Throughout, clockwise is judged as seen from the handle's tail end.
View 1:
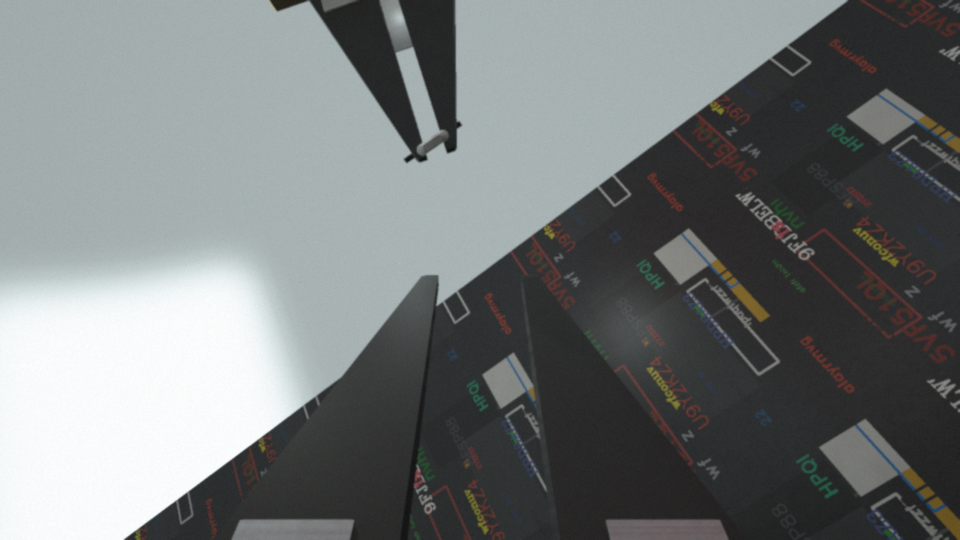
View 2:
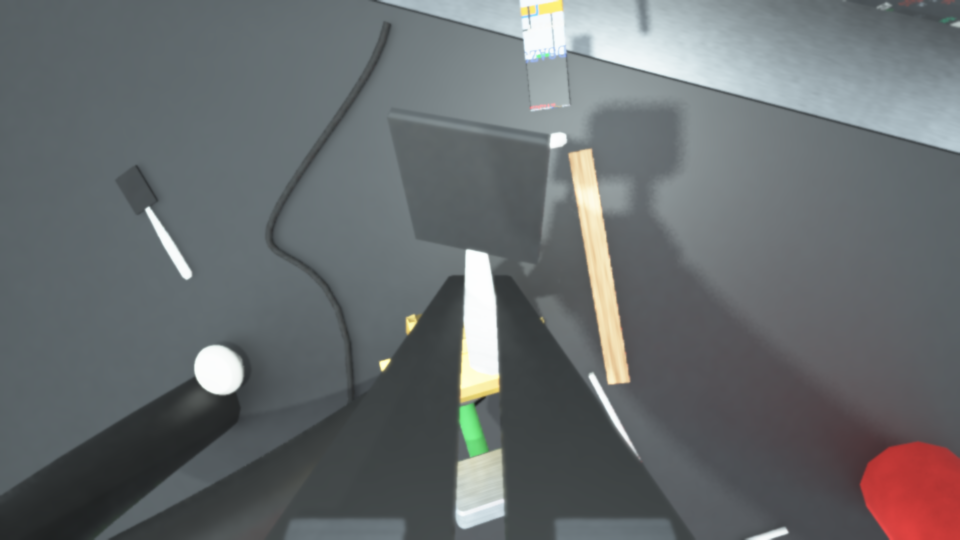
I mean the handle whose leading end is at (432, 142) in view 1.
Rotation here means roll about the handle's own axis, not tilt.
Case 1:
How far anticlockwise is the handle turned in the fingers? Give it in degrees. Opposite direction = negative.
-16
